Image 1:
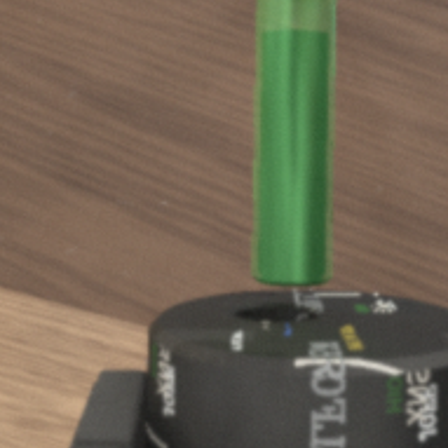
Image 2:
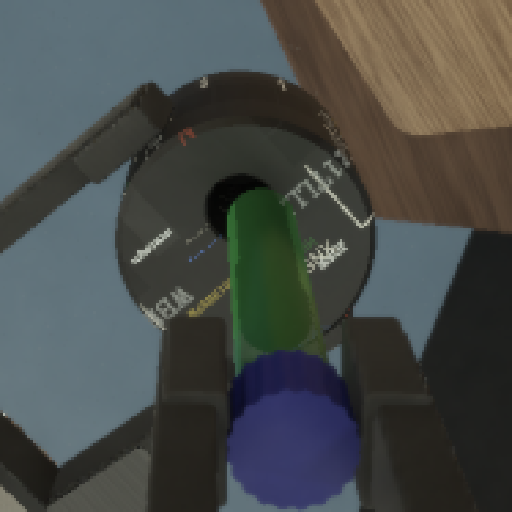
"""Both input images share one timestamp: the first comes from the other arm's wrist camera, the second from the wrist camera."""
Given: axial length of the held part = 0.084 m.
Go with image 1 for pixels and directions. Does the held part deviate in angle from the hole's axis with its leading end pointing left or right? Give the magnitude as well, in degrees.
0°
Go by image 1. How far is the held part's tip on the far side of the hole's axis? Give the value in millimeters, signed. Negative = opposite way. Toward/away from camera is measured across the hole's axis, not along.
3
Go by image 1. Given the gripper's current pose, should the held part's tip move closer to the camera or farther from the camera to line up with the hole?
closer
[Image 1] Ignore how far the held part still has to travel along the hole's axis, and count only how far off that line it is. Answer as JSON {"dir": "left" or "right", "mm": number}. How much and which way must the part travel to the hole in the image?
{"dir": "left", "mm": 3}
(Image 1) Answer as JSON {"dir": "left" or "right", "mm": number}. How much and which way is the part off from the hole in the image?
{"dir": "right", "mm": 3}
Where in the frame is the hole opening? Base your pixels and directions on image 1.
(276, 312)
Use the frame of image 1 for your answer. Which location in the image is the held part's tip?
(291, 280)
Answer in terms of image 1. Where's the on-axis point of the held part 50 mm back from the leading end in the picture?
(295, 16)
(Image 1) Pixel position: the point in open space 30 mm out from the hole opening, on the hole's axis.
(278, 150)
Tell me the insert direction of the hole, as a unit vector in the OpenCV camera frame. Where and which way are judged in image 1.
[-0.02, 1.00, 0.00]
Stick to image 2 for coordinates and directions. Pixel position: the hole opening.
(241, 209)
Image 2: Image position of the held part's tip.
(261, 219)
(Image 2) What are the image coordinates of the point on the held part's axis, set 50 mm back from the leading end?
(276, 329)
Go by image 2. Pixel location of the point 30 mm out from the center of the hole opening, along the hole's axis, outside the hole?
(246, 265)
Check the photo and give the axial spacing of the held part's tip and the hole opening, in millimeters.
5 mm
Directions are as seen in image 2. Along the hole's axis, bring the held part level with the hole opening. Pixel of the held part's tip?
(259, 210)
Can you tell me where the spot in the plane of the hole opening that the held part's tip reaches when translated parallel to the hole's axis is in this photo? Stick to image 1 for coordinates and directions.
(291, 309)
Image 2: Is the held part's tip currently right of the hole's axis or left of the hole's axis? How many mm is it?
right, 4 mm
